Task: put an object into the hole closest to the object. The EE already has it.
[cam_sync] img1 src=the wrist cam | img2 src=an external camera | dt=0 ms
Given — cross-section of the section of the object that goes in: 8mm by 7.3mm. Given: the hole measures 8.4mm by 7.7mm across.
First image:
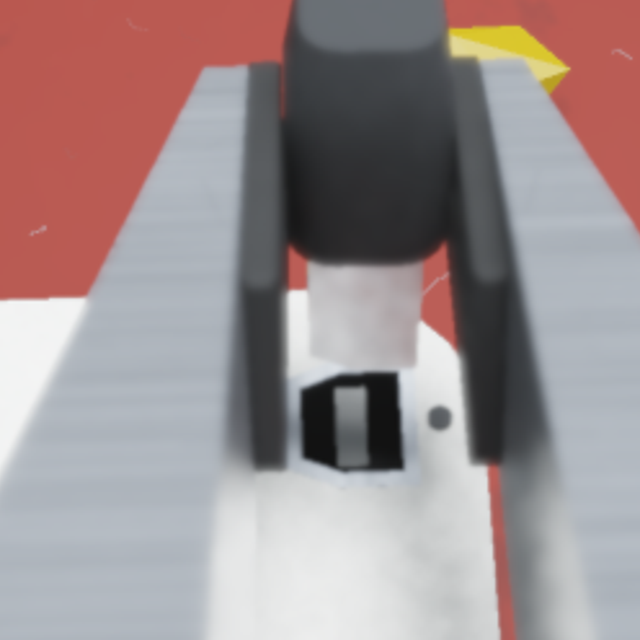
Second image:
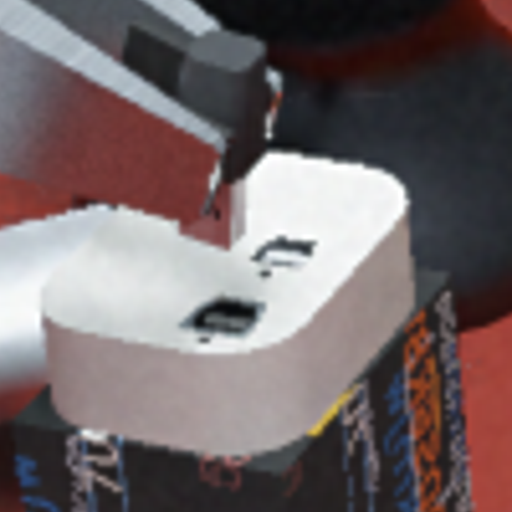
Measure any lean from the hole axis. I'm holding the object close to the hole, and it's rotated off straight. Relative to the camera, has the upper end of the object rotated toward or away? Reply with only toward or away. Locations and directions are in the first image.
away

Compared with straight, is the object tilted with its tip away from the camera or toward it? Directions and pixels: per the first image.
It's tilted with its tip toward the camera.
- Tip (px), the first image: (360, 325)
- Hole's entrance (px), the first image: (351, 421)
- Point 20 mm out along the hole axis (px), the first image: (348, 287)
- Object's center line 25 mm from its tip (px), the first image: (368, 56)
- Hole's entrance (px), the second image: (226, 316)
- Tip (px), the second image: (215, 230)
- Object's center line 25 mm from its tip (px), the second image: (224, 78)
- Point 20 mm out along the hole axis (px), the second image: (211, 190)
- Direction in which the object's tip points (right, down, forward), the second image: [-0.04, 0.84, 0.54]
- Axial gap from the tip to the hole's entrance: 14.2 mm
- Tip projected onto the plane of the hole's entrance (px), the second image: (226, 319)
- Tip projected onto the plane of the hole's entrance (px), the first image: (361, 417)

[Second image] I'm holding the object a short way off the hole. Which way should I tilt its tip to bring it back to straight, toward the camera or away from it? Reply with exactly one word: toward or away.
toward

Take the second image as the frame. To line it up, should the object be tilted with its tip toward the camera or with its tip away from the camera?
Tilt it 7° with its tip toward the camera.

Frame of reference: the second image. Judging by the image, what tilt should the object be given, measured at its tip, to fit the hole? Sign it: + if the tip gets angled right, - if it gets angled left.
8°

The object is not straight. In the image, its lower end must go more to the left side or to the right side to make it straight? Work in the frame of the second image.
right
